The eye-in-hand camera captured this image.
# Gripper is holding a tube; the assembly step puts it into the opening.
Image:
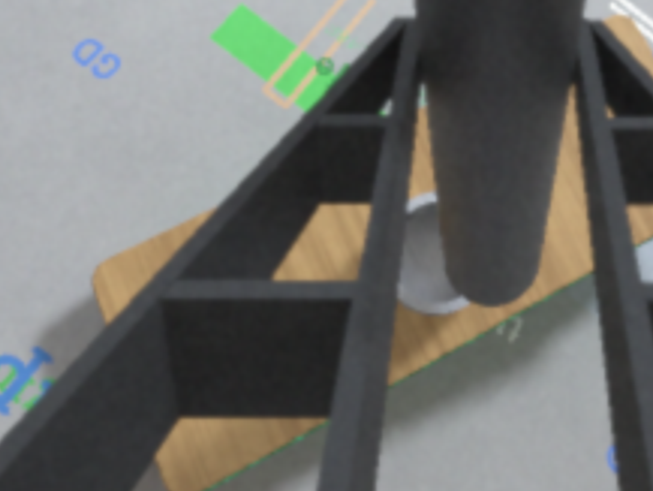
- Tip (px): (491, 256)
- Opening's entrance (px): (439, 251)
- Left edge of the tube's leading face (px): (442, 257)
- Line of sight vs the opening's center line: 6 degrees
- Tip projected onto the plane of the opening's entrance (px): (481, 263)
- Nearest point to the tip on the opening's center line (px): (445, 243)
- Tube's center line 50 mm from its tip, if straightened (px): (536, 225)

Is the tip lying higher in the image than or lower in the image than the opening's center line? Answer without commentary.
Lower

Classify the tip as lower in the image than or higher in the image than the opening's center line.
Lower

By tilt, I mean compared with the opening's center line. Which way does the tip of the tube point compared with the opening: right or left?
Right

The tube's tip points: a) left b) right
b

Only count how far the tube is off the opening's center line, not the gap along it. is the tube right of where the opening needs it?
yes

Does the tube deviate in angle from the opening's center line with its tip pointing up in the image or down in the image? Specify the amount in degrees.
Down, 11 degrees

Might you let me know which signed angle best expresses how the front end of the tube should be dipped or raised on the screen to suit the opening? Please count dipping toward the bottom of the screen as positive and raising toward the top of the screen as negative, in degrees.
-11°
